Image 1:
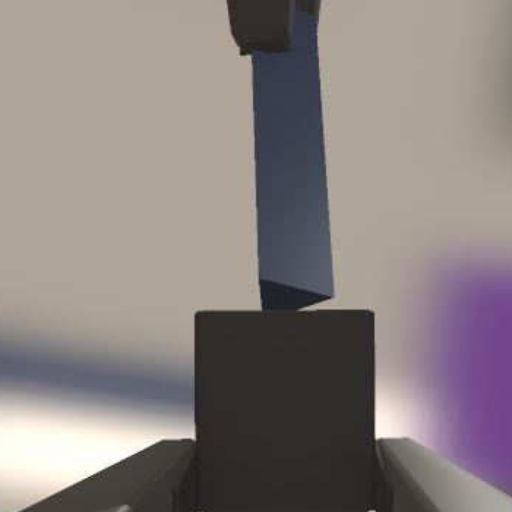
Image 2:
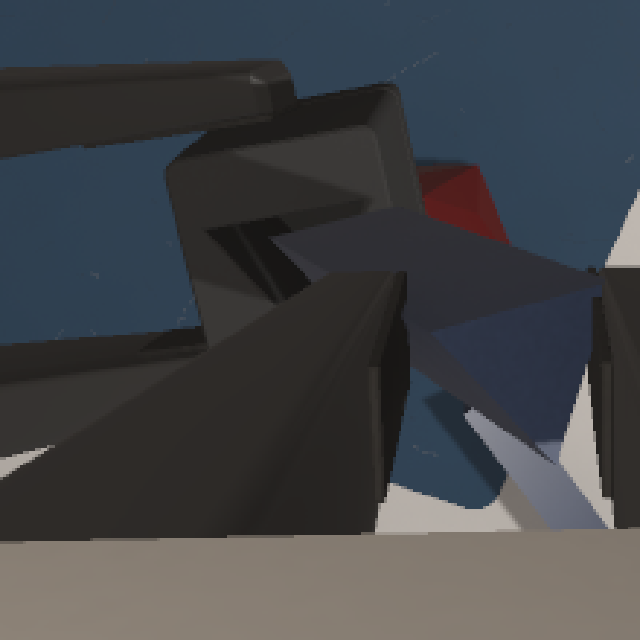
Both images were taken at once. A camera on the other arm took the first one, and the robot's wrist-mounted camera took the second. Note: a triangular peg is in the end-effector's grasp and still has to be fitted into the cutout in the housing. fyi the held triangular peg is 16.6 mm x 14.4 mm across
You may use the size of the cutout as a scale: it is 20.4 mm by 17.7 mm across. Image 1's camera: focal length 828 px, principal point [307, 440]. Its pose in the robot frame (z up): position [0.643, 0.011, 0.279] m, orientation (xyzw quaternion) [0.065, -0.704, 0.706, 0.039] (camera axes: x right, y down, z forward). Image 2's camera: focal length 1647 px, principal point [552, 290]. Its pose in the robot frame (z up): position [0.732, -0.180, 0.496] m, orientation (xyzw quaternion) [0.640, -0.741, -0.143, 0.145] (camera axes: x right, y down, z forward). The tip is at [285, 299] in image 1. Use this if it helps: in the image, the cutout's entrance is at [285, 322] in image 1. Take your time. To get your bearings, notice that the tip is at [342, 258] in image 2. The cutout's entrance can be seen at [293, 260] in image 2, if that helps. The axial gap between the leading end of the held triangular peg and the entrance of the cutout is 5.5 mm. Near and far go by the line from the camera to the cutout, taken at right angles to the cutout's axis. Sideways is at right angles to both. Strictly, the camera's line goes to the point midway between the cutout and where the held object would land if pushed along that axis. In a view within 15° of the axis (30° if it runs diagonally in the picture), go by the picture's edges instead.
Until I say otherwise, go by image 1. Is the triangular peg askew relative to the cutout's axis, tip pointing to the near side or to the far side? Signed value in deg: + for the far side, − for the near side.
-20
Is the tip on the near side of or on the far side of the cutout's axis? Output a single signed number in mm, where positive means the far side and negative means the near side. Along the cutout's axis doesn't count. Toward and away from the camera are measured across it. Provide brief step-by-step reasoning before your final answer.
Image 1: tip at [285, 299], cutout at [285, 322]
Image 2: tip at [342, 258], cutout at [293, 260]
Let g be the gap along the axis, d the offset away from image 1's camera, and s the offset to the right in image 1
s ≈ -0.1 mm
In image 1 it looks 4.3 mm out along the axis: 0.99 g - 0.15 d = 4.3
In image 2 it looks 5.2 mm across the axis (right is positive): 0.74 d + 0.68 s = 5.2
Solving: g = 5.4 mm, d = 7.1 mm
Answer: 7.1
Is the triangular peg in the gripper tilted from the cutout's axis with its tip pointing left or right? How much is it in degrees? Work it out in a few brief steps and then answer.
Tip at [285, 299]
50 mm back along its center line: [276, 95]
If it were straight, that would be at [283, 43]
The difference has a component of 7.9 px left
At about 4.87 px/mm, that's 7.9 / 4.87 = 1.6 mm
Its back end leans asin(1.6 / 50) = 2° that way, so its tip points right
Answer: Right, 2 deg
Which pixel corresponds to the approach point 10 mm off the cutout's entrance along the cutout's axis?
[285, 268]
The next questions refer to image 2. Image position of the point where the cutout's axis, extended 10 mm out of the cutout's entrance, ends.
[282, 279]
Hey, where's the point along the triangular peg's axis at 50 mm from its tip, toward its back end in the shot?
[459, 320]
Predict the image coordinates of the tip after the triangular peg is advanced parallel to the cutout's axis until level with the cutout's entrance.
[347, 248]
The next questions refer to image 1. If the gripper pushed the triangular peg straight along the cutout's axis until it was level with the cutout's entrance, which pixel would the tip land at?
[285, 327]
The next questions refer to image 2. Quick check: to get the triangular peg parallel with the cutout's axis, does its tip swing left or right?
Right
